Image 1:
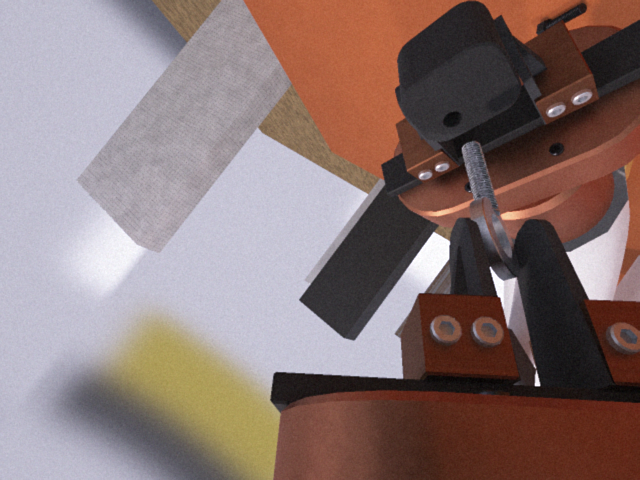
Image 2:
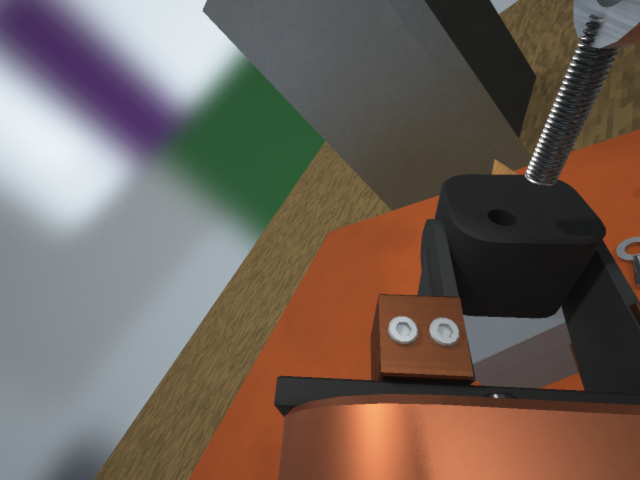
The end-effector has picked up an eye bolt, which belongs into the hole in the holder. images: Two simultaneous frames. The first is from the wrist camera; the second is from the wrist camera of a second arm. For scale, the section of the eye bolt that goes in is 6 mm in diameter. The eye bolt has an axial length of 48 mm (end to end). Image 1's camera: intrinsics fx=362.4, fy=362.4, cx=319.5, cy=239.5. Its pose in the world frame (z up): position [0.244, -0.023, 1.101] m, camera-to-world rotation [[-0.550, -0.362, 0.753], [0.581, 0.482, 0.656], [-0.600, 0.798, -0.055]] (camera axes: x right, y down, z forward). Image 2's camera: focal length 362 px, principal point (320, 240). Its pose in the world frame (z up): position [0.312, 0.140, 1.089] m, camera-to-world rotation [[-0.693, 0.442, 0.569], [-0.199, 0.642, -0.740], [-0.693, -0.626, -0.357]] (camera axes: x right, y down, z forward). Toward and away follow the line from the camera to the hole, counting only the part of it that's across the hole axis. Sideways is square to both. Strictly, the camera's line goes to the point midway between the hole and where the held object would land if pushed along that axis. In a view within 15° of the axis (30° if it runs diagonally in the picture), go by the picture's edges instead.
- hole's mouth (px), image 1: (452, 119)
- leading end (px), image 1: (471, 147)
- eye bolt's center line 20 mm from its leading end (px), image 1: (483, 193)
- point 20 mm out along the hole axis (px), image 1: (461, 160)
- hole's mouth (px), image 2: (502, 217)
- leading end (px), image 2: (540, 178)
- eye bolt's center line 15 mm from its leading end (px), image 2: (572, 104)
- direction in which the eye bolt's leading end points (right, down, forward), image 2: [0.02, 0.75, 0.66]
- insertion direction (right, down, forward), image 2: [0.03, 0.76, 0.65]
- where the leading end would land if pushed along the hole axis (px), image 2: (519, 227)
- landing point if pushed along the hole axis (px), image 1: (464, 122)
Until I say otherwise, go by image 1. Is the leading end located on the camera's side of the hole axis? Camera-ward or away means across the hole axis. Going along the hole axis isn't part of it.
no
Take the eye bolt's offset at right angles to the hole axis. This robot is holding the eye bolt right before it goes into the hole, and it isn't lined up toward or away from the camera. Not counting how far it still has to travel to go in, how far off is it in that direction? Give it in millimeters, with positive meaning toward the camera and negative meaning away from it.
-3 mm
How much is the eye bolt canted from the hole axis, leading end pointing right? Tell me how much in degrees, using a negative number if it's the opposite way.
-1
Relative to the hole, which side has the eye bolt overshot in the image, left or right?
Right
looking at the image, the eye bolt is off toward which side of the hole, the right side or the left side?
the right side
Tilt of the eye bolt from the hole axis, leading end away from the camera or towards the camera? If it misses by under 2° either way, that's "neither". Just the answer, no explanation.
neither
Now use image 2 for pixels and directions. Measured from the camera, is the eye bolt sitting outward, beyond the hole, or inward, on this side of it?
Inward
